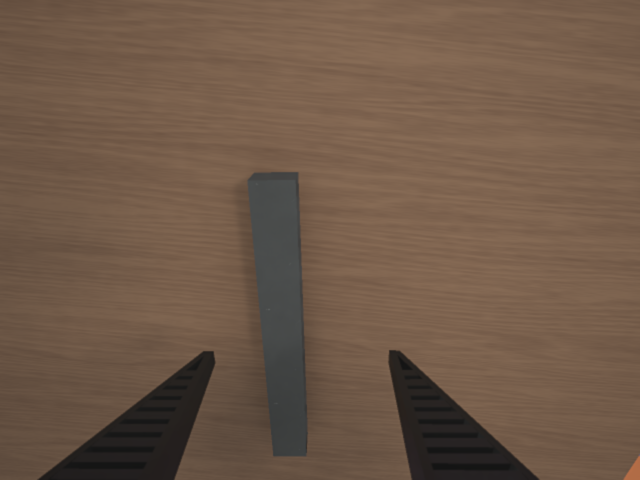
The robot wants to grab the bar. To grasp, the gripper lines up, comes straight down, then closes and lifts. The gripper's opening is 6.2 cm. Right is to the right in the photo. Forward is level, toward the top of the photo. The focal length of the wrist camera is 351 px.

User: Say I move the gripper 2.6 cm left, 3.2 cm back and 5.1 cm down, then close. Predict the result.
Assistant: It's held firmly, and lifts cleanly.

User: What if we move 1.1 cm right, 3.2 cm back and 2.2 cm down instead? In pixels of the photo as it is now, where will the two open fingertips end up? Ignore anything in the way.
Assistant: (260, 379) and (398, 379)

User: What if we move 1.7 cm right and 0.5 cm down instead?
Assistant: (265, 348) and (433, 347)

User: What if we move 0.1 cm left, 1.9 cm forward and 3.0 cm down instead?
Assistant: (227, 269) and (377, 268)

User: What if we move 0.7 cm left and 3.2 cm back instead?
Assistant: (206, 420) and (364, 420)

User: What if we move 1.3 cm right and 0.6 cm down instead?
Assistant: (255, 346) and (422, 345)

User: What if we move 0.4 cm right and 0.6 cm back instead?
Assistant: (228, 370) and (399, 370)
